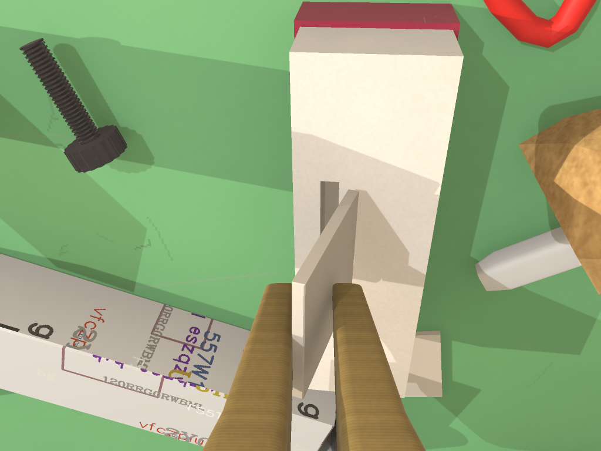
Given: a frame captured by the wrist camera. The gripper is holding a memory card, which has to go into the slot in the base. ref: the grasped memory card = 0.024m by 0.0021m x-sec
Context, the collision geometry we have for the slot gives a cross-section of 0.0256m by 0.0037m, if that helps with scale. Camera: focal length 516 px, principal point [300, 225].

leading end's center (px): [350, 241]
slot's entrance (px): [328, 232]
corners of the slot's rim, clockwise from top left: [320, 181], [339, 182], [335, 278], [319, 277]
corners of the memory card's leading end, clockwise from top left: [348, 188], [359, 190], [351, 289], [342, 287]
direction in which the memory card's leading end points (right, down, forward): [0.34, -0.48, 0.81]
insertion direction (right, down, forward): [0.12, -0.59, 0.80]
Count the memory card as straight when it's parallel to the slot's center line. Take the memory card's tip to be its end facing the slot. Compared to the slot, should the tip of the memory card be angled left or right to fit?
Left.
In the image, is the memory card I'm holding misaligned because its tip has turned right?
Yes
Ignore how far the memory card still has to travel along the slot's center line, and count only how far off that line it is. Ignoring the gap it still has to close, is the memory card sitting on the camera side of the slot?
Yes
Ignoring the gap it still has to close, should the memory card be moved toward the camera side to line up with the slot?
No
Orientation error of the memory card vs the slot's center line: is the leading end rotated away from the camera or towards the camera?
away
